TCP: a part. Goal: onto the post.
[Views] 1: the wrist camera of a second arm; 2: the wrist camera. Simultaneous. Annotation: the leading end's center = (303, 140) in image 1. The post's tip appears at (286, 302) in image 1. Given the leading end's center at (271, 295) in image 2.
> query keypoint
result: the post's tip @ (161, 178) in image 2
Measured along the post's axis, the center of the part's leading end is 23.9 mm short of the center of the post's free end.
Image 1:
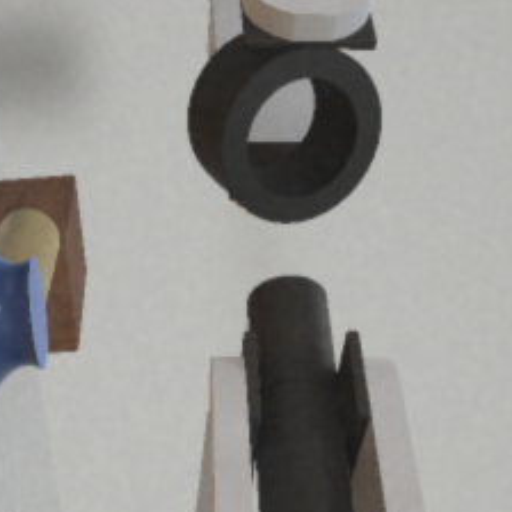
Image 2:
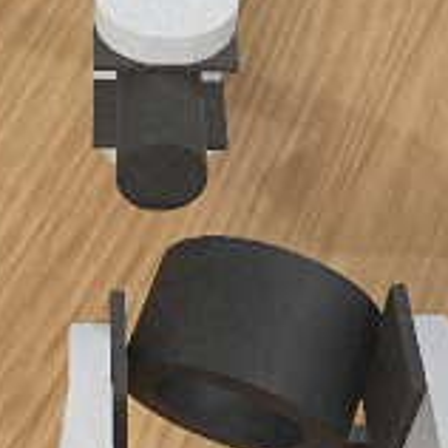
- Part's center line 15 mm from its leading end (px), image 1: (267, 115)
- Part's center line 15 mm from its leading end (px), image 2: (232, 401)
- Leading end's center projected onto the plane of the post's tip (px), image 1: (315, 244)
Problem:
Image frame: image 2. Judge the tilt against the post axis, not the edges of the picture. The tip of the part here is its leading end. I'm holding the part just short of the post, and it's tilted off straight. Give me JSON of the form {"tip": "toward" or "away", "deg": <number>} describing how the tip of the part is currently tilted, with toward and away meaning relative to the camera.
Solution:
{"tip": "toward", "deg": 16}
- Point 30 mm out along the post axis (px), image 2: (166, 346)
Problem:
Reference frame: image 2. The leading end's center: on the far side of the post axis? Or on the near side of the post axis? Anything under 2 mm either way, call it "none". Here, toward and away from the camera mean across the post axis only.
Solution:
none
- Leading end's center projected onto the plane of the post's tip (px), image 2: (258, 163)
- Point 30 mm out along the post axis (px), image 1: (275, 177)
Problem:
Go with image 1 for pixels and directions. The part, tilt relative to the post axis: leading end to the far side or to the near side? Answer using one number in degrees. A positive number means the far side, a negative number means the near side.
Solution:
-18
